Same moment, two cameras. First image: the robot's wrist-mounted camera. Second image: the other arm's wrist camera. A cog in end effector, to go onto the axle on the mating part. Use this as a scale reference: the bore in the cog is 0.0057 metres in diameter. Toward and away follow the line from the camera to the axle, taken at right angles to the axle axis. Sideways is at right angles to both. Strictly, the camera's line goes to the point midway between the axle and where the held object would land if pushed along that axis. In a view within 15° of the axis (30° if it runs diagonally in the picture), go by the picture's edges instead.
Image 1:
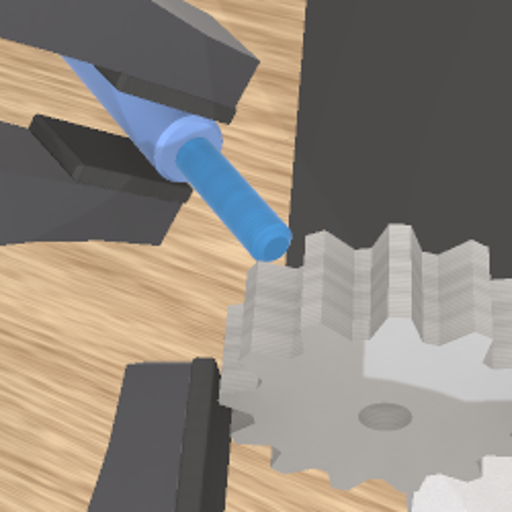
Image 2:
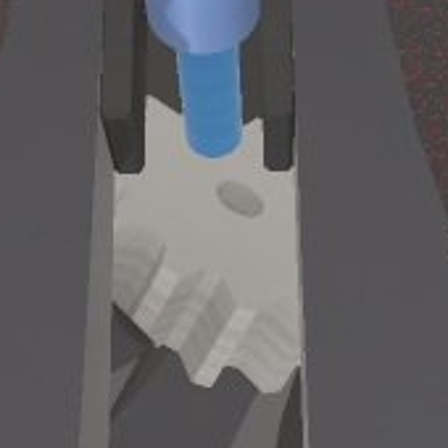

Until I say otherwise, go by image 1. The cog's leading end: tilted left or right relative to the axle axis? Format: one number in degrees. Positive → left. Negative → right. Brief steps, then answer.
Leading end at (386, 331)
10 mm back along its center line: (385, 408)
If it were straight, that would be at (439, 390)
The difference has a component of 52.3 px left
At about 9.44 px/mm, that's 52.3 / 9.44 = 5.5 mm
Its tail end leans asin(5.5 / 10) = 33° that way, so its leading end points right
=> -33
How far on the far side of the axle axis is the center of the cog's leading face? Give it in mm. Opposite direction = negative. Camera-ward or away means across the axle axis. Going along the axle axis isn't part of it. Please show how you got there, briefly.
Image 1: leading end at (386, 331), axle at (276, 248)
Image 2: leading end at (239, 198), axle at (214, 139)
Let g be the gap along the axis, d the offset away from image 1's camera, and s the offset to the right in image 1
s ≈ 3.1 mm
In image 1 it looks 14.5 mm out along the axis: 0.76 g + 0.65 d - 0.01 s = 14.5
In image 2 it looks 6.6 mm out along the axis: 0.52 g - 0.8 d - 0.29 s = 6.6
Solving: g = 17.4 mm, d = 2.0 mm
=> 2.0
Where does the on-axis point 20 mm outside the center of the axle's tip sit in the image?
(371, 357)
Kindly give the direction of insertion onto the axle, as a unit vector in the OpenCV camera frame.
[-0.57, -0.68, 0.45]
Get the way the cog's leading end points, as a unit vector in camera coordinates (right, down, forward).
[0.00, -0.88, 0.48]
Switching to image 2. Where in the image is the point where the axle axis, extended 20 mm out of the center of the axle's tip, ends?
(222, 235)
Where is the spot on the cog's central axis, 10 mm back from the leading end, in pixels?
(202, 263)
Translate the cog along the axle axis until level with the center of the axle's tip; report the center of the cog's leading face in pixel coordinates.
(235, 112)
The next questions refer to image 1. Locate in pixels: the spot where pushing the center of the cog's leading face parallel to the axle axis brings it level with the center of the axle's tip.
(303, 239)
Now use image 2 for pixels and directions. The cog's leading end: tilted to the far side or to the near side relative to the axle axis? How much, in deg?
far side, 23°
